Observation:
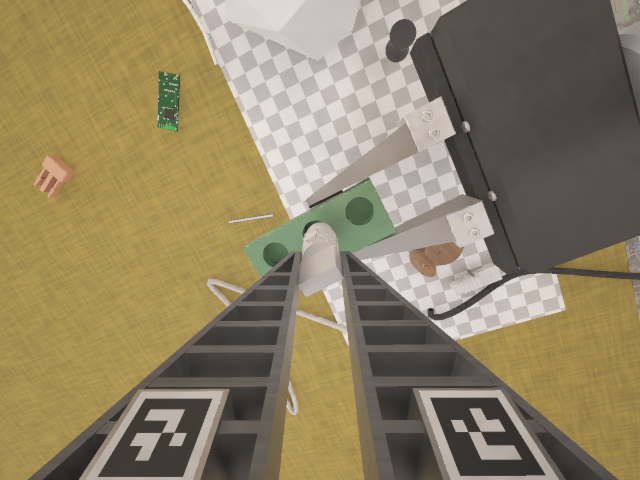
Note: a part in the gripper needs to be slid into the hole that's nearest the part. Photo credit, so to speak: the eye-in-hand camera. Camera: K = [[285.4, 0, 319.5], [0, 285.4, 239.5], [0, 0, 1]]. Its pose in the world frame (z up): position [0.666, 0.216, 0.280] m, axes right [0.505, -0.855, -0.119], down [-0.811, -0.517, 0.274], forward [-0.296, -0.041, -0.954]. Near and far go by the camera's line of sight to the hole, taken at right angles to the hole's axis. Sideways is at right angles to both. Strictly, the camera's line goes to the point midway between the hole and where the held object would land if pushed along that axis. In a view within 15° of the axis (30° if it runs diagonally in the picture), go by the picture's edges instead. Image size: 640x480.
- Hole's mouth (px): [316, 234]
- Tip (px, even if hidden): [320, 234]
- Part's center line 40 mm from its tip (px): [320, 276]
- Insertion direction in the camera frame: [0.10, -0.26, 0.96]
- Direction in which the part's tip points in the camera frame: [0.00, -0.41, 0.91]
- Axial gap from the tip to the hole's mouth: 1.3 mm
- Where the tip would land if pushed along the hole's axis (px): [320, 234]
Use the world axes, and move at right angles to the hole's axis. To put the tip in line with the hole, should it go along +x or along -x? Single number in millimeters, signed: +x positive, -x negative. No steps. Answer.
-1.2
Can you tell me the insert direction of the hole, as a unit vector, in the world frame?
[-0.02, 0.01, -1.00]
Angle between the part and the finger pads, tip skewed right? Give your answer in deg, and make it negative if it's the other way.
0
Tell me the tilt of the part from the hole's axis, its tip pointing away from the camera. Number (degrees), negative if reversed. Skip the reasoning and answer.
-6
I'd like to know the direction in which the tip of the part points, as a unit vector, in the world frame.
[0.06, 0.17, -0.98]
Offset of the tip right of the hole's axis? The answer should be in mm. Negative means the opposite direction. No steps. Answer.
+2.1
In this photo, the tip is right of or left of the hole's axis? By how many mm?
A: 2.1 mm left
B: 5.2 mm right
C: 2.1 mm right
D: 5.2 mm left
C
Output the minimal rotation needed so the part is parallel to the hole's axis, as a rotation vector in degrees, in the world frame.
[-9, 5, 0]
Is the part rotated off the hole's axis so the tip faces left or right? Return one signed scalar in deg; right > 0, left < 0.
-8
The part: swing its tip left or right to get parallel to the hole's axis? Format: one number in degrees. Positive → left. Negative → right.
-8
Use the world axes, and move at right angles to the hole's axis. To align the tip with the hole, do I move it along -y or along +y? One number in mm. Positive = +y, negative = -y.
+1.9
